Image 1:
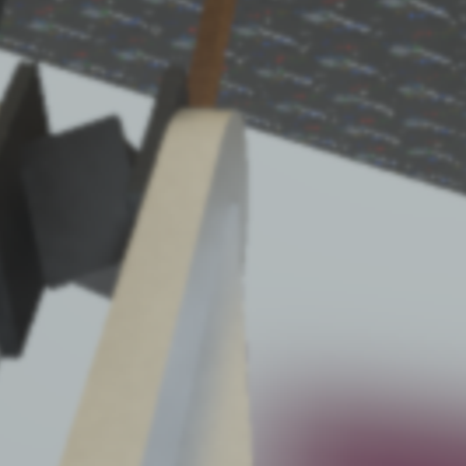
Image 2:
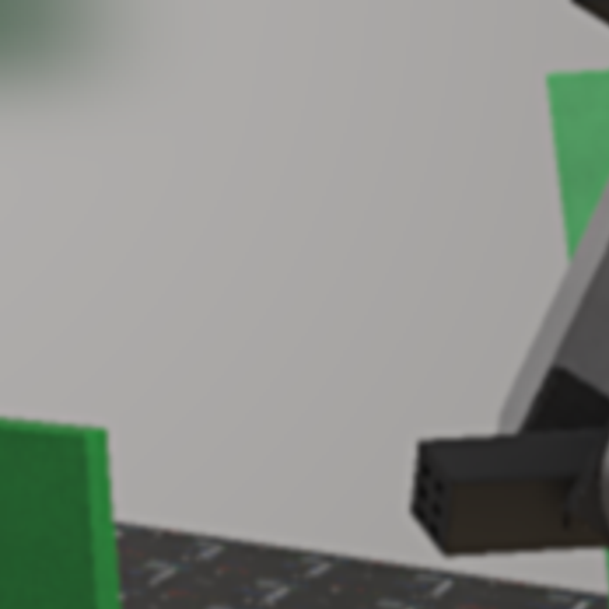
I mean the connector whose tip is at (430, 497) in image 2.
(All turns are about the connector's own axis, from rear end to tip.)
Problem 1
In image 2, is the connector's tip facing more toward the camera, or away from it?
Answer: toward
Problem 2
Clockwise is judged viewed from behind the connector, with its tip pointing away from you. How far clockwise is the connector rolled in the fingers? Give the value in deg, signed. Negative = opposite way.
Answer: -21.0
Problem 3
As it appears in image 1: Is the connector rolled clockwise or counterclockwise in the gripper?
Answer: counterclockwise
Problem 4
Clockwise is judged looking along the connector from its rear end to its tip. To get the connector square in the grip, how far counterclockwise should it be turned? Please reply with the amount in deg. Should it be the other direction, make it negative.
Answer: -21.0
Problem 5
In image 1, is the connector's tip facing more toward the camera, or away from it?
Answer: away
